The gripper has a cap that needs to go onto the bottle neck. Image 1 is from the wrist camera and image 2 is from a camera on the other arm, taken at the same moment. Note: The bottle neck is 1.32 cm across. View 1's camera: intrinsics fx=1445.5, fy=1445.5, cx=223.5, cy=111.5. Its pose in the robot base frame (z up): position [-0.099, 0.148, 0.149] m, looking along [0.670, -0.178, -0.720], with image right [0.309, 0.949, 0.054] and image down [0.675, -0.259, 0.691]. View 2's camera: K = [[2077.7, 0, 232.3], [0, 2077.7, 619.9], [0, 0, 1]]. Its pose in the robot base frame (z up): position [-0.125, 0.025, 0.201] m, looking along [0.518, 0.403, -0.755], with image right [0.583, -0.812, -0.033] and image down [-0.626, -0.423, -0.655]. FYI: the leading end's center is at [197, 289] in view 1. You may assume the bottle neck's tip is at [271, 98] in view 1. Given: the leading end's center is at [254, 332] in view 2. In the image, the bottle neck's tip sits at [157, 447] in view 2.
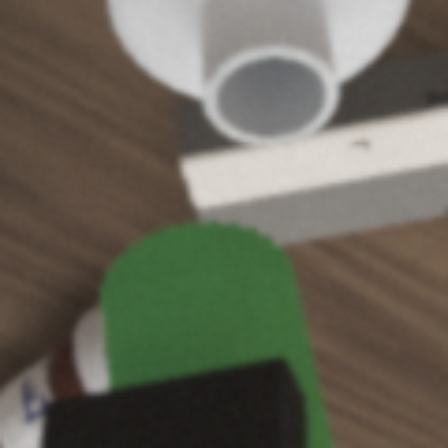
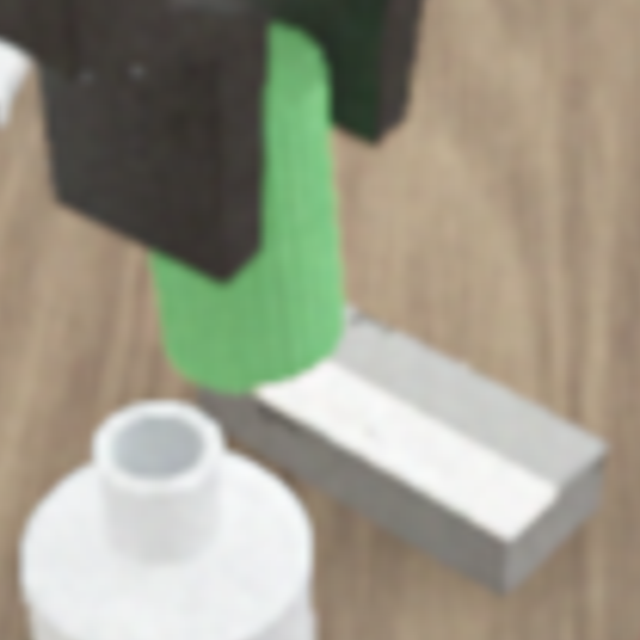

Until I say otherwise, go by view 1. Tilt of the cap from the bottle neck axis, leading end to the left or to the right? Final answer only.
left
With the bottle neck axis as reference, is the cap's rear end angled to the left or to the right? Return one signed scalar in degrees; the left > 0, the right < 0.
-5
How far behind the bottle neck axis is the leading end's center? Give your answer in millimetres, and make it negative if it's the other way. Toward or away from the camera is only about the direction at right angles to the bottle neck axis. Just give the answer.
6.9
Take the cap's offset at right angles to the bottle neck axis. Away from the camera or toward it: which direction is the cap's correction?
Toward the camera.
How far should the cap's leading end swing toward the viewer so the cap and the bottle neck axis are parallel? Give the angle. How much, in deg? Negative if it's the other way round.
2
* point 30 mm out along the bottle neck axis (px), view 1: [299, 348]
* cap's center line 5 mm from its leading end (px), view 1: [204, 331]
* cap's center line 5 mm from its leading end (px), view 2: [249, 292]
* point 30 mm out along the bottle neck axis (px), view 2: [138, 219]
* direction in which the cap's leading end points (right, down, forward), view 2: [0.11, 0.68, 0.72]
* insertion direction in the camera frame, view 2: [0.03, 0.66, 0.75]
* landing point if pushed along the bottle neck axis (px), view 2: [258, 458]
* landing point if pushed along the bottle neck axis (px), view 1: [190, 155]
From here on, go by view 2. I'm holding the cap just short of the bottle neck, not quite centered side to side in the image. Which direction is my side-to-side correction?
Leftward.
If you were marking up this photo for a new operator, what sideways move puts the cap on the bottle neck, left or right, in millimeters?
Left, 10.6 mm
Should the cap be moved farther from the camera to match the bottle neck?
Yes
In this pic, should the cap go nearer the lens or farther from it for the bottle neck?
Farther
